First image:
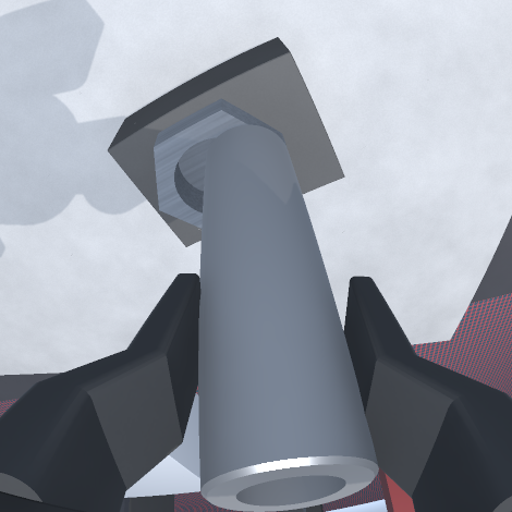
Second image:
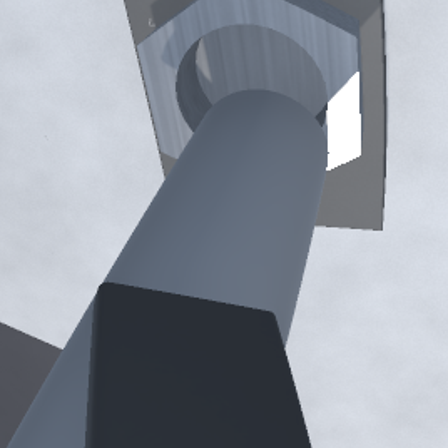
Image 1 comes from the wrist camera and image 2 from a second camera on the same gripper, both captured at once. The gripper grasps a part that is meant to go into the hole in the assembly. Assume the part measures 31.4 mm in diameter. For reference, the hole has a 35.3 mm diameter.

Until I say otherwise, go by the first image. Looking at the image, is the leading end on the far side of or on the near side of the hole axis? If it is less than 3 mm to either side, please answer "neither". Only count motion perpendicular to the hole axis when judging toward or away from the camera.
near side
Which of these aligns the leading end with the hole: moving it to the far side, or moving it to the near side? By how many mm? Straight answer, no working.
far side, 7.1 mm
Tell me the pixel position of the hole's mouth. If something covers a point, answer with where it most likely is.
(219, 178)
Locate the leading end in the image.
(247, 163)
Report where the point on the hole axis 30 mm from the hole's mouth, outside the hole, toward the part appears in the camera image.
(220, 223)
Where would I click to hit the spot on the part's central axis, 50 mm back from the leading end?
(258, 246)
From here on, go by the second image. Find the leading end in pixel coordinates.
(262, 150)
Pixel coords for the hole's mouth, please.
(250, 97)
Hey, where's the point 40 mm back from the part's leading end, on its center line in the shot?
(220, 253)
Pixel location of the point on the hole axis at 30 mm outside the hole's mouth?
(217, 160)
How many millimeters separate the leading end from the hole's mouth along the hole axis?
1.9 mm
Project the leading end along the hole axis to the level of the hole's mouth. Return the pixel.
(263, 146)
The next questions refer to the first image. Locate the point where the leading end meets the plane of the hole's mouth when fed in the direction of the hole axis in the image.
(247, 160)
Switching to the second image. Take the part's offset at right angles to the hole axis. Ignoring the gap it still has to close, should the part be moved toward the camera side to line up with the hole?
Yes
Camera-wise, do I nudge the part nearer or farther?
nearer
